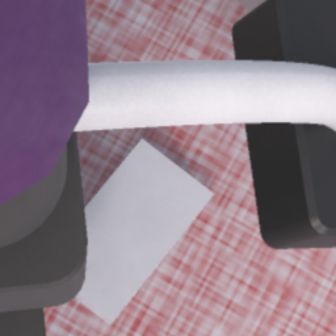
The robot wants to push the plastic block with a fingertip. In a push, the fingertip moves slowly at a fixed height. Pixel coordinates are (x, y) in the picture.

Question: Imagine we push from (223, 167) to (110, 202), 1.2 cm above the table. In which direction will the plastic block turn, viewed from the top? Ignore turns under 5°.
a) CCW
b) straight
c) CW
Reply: a

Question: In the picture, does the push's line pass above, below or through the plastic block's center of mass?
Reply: Above it
